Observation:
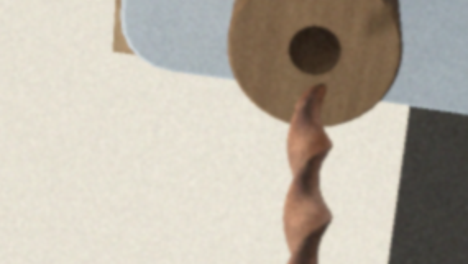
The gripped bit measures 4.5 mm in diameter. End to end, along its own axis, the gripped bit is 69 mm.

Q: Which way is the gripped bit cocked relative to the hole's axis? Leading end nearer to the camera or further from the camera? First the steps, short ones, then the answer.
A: If it were straight, the gripped bit would be seen about 26° from end-on
It's seen about 32° from end-on
Its tail end leans 32 - 26 = 6° further from the camera, so its leading end points nearer to the camera
Answer: Nearer
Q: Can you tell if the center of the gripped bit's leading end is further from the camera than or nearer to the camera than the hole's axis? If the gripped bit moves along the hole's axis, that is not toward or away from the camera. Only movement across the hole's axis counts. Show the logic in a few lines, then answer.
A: Leading end at [311, 99], hole at [314, 50]
Gap along the axis ≈ 5.1 mm
Pushed straight in, it lands at [312, 77]
Its miss has a component of 26.3 px further from the camera
Scale that way ≈ 9.08 px/mm
Offset = 26.3 / 9.08 = 2.9 mm
Answer: Further
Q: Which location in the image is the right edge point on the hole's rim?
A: [341, 52]
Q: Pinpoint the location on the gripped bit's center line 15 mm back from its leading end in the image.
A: [308, 189]
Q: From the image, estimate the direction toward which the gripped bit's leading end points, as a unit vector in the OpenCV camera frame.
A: [0.01, -0.67, 0.74]
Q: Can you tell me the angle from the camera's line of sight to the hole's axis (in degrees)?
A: 24
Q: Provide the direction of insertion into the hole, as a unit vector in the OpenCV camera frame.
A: [0.01, -0.58, 0.81]
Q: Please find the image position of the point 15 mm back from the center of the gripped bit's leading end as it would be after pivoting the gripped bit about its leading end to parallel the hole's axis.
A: [307, 173]
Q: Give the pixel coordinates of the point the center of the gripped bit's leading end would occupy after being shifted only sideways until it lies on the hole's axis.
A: [313, 72]
